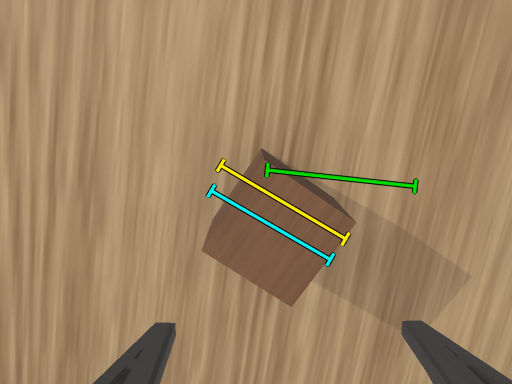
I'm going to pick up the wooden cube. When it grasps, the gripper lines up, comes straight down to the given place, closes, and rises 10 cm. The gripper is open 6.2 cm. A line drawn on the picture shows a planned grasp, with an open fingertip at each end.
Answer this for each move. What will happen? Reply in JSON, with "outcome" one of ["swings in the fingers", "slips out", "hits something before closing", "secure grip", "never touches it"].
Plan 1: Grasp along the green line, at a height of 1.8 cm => {"outcome": "hits something before closing"}
